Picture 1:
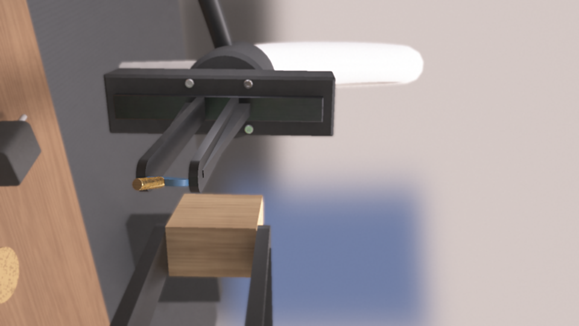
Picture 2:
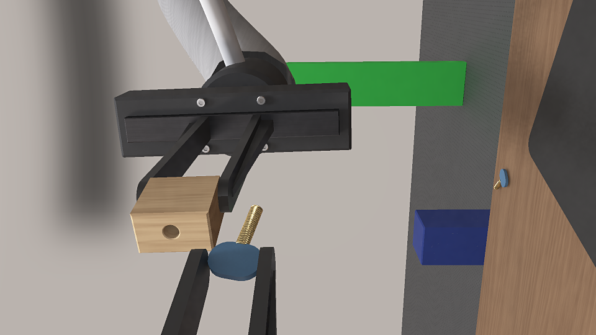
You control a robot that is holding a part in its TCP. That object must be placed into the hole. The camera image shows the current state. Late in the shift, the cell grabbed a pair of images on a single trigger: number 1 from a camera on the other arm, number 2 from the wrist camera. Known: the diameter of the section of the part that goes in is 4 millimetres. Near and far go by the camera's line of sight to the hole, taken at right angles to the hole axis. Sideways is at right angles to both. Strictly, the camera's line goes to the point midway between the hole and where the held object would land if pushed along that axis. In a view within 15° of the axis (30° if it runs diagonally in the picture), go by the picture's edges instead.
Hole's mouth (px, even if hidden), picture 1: [225, 213]
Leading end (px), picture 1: [137, 184]
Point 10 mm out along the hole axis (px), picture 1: [229, 201]
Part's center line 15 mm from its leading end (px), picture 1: [161, 182]
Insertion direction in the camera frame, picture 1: [-0.02, 0.32, -0.95]
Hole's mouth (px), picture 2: [171, 232]
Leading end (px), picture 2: [256, 208]
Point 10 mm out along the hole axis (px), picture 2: [163, 251]
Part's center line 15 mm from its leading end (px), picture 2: [240, 248]
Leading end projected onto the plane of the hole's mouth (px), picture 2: [257, 205]
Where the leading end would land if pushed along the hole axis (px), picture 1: [135, 186]

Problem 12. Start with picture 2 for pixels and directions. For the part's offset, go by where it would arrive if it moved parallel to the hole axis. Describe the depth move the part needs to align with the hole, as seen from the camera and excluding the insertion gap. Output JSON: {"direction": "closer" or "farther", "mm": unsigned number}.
{"direction": "farther", "mm": 18.1}

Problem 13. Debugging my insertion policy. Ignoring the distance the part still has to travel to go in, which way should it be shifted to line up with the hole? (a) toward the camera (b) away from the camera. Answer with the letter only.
b

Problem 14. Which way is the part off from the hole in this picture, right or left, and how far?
Right, 23.4 mm

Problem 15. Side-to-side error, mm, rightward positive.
23.4 mm

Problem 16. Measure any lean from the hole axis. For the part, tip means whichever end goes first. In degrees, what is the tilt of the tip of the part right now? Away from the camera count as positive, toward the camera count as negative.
-21.8°

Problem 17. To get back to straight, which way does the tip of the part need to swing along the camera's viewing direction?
Away from the camera

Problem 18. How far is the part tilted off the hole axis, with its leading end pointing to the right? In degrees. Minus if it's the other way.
7.8

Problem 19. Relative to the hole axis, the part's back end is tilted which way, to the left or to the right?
Left
